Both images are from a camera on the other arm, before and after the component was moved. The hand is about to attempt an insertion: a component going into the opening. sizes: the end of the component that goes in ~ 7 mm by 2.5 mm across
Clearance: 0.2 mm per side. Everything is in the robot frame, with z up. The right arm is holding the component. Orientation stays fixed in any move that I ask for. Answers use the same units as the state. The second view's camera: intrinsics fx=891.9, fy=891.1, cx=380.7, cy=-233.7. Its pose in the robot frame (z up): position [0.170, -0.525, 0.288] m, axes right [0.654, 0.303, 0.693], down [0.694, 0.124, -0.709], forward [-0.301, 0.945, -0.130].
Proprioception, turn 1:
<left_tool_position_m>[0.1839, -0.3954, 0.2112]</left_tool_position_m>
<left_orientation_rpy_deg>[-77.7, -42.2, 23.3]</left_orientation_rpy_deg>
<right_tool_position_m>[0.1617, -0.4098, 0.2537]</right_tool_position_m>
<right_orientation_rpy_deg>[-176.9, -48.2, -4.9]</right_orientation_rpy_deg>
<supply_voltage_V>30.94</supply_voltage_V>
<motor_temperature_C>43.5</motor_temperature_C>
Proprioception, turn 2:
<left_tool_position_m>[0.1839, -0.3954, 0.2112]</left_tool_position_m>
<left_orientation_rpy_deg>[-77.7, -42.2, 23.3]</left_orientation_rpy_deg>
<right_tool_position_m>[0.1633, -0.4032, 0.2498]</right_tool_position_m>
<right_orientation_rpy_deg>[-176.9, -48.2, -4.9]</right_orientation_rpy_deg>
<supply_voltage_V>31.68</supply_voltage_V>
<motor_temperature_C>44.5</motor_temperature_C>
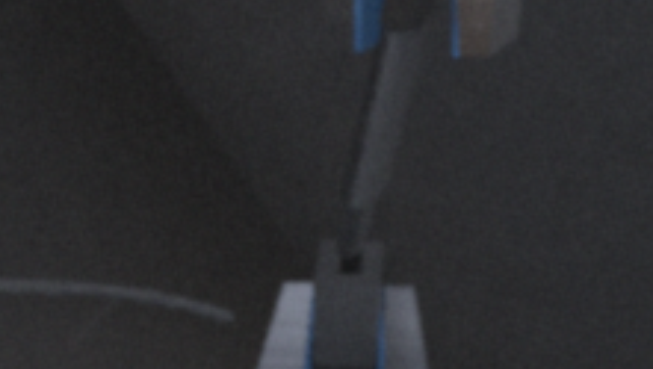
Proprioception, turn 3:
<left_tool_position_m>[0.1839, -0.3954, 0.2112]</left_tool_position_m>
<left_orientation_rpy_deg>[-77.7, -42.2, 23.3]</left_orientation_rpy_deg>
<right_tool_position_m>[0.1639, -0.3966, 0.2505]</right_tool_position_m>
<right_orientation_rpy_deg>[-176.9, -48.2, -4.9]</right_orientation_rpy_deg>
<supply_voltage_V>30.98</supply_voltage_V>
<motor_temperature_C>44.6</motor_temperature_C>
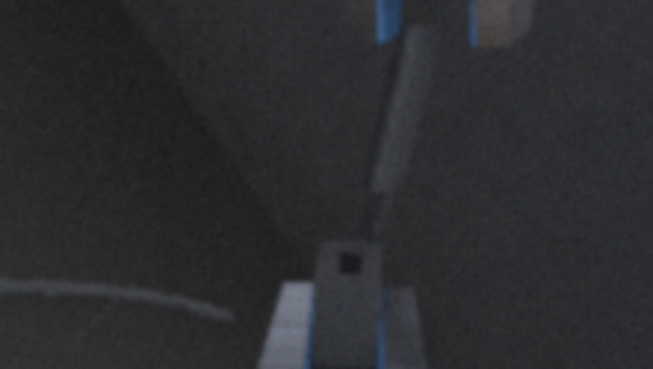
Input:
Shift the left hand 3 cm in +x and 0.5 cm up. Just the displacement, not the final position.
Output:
[0.0300, 0.0000, 0.0050]

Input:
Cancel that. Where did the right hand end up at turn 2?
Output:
[0.1633, -0.4032, 0.2498]

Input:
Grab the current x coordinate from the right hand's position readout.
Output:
0.1639 m
